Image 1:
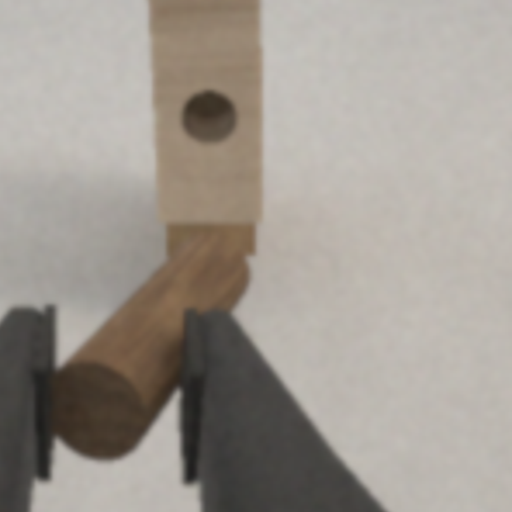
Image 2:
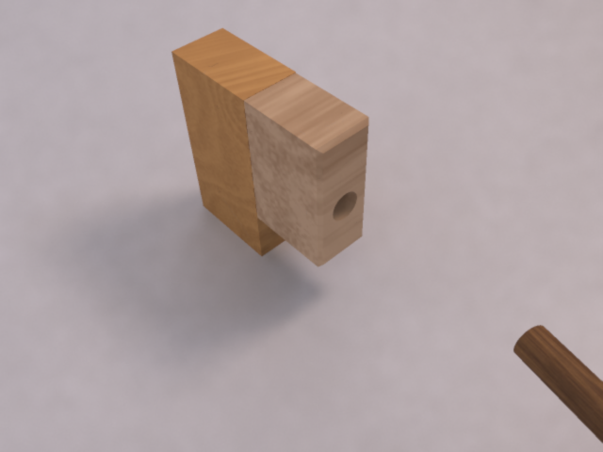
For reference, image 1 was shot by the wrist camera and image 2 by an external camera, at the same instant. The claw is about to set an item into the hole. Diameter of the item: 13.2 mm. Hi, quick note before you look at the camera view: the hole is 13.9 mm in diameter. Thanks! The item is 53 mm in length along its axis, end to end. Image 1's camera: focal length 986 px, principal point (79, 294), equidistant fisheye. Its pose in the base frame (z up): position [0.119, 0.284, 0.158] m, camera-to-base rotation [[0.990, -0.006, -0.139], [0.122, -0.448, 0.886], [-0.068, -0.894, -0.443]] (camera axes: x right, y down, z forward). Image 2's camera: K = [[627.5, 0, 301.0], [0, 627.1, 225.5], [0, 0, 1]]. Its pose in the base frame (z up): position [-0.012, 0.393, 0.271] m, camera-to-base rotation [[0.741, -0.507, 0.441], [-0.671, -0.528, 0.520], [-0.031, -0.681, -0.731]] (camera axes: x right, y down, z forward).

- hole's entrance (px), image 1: (209, 117)
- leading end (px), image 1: (211, 272)
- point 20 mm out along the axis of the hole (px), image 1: (209, 142)
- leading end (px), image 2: (529, 339)
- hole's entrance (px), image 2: (345, 206)
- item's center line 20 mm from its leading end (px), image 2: (574, 383)
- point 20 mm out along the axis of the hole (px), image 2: (381, 232)
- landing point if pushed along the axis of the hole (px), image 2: (345, 207)
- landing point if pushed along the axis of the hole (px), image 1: (211, 120)
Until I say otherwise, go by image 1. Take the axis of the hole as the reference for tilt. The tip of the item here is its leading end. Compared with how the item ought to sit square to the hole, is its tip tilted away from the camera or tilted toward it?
Away from the camera
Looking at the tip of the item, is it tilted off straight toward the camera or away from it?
Away
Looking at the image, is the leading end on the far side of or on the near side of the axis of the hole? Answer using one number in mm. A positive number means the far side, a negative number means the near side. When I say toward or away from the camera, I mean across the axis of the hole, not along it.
0.8
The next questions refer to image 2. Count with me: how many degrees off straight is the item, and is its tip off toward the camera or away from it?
14 degrees, away from the camera.
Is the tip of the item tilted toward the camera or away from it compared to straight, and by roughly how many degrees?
Away from the camera, 14°
